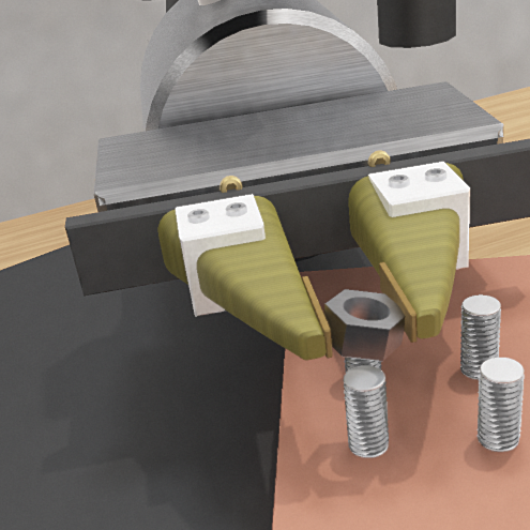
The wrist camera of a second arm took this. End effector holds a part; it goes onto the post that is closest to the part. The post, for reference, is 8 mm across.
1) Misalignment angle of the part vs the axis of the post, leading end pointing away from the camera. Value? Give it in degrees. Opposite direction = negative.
-2
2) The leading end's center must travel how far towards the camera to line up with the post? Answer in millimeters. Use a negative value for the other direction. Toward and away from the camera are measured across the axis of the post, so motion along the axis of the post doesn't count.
1.8
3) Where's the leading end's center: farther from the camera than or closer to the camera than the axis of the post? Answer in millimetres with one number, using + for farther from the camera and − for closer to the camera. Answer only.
1.8
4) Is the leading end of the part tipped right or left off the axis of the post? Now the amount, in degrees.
Left, 12°
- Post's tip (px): (364, 376)
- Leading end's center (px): (360, 340)
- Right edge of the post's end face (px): (385, 375)
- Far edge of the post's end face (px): (363, 364)
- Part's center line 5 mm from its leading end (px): (364, 317)
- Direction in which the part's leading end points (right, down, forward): [-0.10, 0.85, 0.51]
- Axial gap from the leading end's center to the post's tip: 6.8 mm
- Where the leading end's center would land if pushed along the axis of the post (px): (362, 371)
